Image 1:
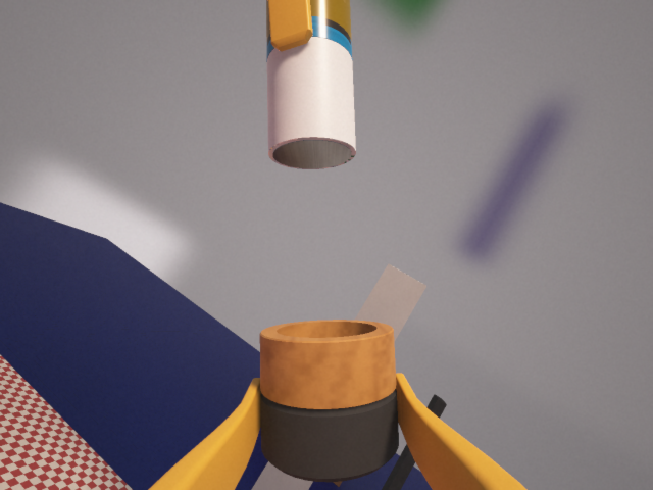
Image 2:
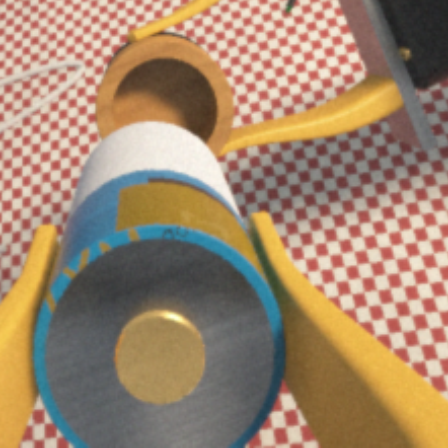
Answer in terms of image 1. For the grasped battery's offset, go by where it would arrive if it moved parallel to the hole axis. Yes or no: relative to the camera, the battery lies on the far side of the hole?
Yes

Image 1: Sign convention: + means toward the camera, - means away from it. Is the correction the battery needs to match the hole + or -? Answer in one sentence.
The correction is +.

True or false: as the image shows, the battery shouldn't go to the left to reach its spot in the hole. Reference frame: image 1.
True

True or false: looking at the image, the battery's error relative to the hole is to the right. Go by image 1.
False
